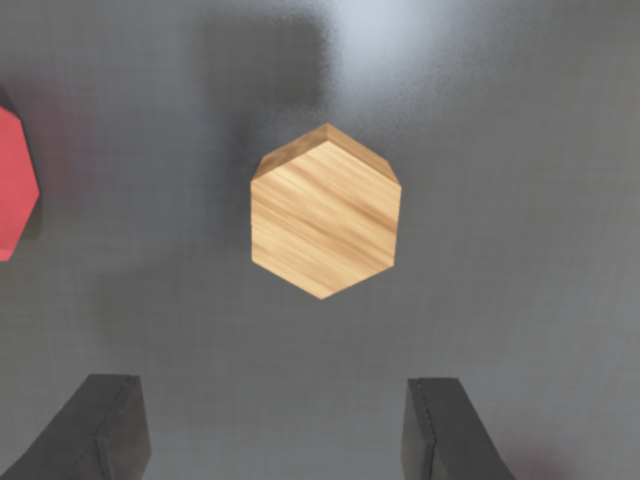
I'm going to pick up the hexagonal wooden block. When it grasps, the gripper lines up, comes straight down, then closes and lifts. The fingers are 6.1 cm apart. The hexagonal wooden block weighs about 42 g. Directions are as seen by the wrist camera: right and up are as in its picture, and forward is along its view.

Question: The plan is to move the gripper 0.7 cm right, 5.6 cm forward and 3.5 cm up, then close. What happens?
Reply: It's held firmly, and lifts cleanly.

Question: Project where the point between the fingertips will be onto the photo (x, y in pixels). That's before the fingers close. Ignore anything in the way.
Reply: (310, 260)
